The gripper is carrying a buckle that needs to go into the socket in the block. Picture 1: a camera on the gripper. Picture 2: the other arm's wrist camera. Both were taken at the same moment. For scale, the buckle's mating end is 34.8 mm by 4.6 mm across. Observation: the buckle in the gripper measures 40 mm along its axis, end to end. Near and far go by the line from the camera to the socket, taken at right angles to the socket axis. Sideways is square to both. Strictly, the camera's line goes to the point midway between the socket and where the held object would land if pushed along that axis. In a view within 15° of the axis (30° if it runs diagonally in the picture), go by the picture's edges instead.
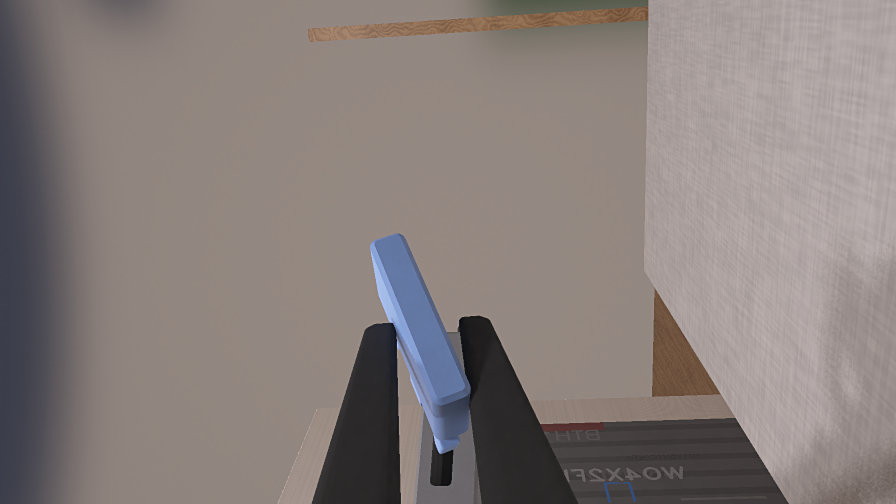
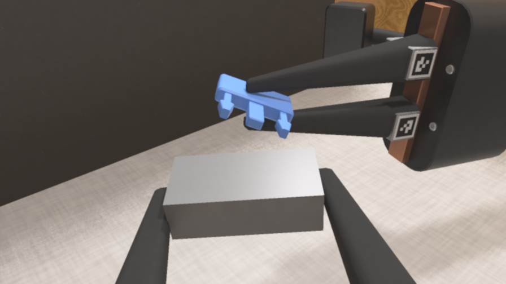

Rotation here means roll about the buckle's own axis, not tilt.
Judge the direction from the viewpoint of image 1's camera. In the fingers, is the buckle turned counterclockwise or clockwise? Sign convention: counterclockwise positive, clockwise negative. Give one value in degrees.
17
